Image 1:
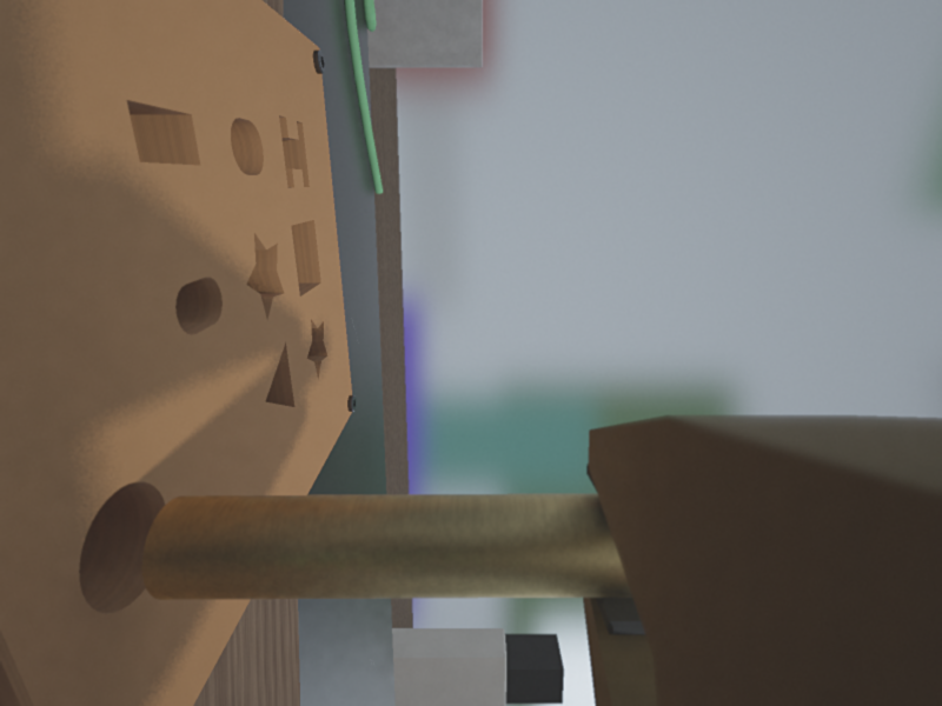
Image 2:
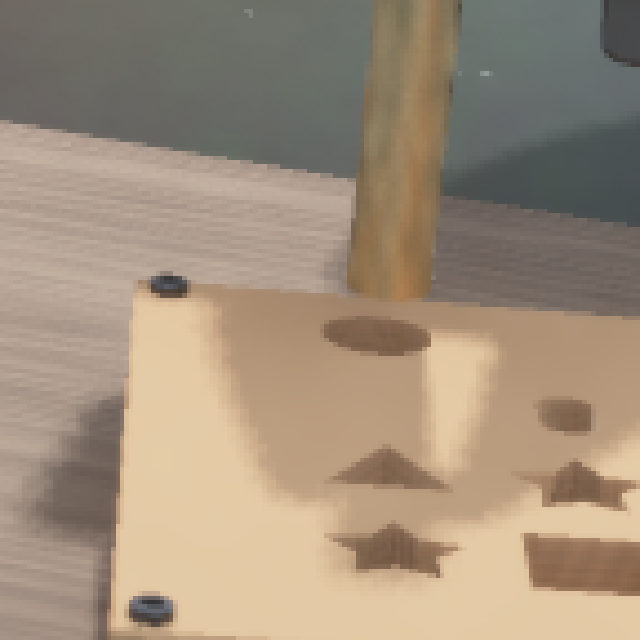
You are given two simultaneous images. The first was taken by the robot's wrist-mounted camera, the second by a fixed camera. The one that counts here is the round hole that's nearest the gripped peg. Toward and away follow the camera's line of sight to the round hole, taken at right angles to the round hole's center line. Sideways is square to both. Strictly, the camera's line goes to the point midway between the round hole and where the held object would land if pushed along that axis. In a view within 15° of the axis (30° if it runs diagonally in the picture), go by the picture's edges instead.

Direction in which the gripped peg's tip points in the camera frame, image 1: [-1.00, 0.01, 0.00]
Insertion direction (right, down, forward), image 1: [-1.00, 0.00, 0.00]
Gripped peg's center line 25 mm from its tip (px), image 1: [351, 544]
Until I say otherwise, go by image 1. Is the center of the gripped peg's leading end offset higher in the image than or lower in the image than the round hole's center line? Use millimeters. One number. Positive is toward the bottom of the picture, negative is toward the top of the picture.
0
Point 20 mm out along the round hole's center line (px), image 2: [388, 217]
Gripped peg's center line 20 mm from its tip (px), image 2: [400, 167]
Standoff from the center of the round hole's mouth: 8 mm
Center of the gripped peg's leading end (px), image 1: [175, 545]
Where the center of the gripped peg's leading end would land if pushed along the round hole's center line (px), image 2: [383, 332]
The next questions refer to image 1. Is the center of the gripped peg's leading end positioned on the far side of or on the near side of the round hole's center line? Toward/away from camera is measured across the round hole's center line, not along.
Near side
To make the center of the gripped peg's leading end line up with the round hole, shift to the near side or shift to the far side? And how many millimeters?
2 mm to the far side
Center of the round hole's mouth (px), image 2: [377, 335]
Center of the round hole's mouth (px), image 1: [129, 544]
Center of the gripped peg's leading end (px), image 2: [388, 286]
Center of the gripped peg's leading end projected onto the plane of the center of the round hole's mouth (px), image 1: [120, 545]
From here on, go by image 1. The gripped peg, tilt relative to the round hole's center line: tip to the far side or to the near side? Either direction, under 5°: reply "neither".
neither
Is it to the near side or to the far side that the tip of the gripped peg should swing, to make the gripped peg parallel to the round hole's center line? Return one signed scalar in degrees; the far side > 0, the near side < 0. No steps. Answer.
0
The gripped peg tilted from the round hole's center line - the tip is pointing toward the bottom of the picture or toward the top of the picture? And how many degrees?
0°
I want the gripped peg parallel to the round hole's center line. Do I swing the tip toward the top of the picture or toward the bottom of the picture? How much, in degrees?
0°
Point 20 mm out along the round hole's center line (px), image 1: [266, 544]
